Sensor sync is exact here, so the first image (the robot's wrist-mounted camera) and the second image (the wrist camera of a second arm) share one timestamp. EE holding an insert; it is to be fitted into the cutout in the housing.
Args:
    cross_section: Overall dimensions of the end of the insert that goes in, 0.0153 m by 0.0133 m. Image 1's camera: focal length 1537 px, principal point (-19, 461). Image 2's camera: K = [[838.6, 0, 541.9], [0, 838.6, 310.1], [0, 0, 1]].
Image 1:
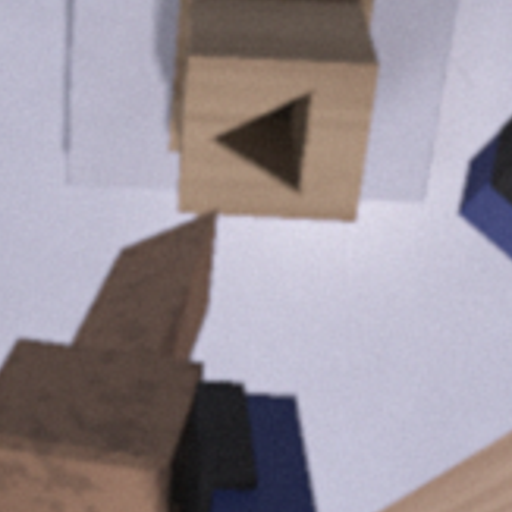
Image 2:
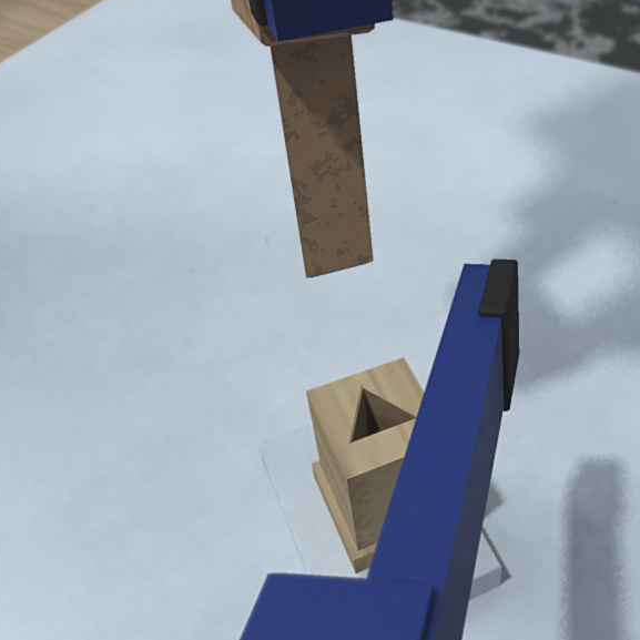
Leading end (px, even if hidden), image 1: (183, 253)
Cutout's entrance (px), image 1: (274, 141)
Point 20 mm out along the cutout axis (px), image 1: (279, 189)
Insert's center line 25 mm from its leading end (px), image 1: (151, 325)
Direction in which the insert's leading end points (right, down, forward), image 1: [0.27, -0.48, 0.83]
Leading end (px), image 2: (334, 262)
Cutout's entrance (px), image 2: (377, 414)
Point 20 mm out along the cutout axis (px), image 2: (371, 361)
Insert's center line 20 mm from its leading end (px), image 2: (323, 183)
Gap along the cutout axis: 40.0 mm
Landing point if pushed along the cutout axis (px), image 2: (349, 378)
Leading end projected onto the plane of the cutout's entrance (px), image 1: (186, 149)

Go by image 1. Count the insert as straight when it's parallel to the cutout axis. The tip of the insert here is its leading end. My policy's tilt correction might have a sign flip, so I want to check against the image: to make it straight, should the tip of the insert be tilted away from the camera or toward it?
The tip should be tilted toward the camera.

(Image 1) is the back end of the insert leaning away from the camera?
no

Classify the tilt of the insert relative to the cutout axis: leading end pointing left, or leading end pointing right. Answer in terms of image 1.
Right

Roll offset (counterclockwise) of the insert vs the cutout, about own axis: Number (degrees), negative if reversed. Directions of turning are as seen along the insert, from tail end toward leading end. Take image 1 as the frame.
0

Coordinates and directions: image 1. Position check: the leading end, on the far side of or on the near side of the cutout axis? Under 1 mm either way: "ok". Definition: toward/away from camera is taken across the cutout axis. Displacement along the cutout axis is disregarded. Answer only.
ok

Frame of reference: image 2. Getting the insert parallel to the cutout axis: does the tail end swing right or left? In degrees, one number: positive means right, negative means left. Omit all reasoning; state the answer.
0

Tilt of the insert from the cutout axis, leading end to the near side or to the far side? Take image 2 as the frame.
Near side

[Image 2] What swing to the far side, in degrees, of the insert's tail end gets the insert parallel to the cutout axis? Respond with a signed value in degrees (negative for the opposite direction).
-9
